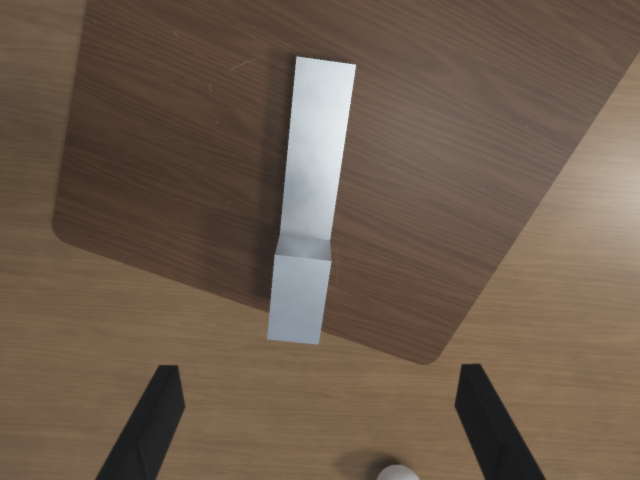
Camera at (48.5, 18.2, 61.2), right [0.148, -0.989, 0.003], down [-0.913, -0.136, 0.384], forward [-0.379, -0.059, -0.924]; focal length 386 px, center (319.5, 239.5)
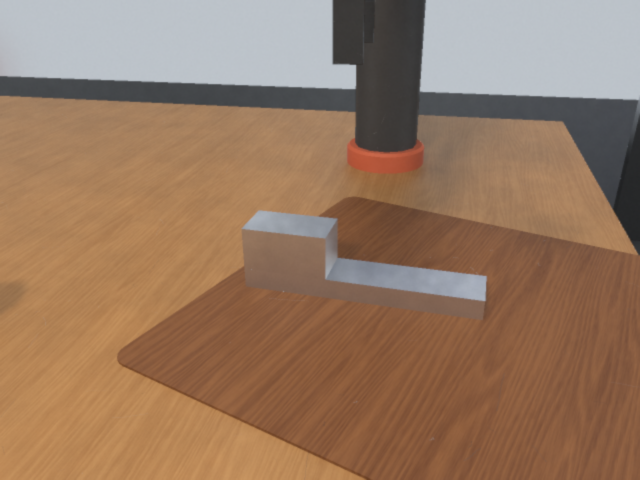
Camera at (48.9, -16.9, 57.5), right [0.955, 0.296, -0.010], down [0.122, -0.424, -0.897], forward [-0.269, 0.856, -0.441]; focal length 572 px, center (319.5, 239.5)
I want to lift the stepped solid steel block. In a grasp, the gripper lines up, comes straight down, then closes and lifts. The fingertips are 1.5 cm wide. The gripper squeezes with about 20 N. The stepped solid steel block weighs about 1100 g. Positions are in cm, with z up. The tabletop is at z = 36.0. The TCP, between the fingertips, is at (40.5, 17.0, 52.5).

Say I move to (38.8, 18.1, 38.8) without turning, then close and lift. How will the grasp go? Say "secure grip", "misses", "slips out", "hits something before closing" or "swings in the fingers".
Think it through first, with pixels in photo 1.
Open fingertips: (235, 244) and (360, 243)
Their height above the table: 2.8 cm
Way in: clear.
The fingers overlap it by 1.9 cm from their tips.
Width at the pads: 3.4 cm
Once gripped, the pads press on it head-on.
Weight: about 1100 g
Center of mass: (304, 239), 0.3 cm horizontally from the middle of where it's gripped
The pads can hold that.
Answer: secure grip

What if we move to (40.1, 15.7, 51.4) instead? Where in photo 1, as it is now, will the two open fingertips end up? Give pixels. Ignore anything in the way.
(233, 374) and (480, 373)

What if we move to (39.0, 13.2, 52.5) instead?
(304, 437) and (561, 436)

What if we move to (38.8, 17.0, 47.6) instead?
(219, 331) and (407, 330)

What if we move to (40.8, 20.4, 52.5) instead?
(57, 363) and (340, 362)

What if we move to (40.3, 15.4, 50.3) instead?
(248, 348) and (478, 347)

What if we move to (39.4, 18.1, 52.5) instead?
(143, 410) and (410, 409)

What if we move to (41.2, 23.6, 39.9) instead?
(137, 201) and (275, 200)

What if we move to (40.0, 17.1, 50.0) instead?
(202, 343) and (425, 342)
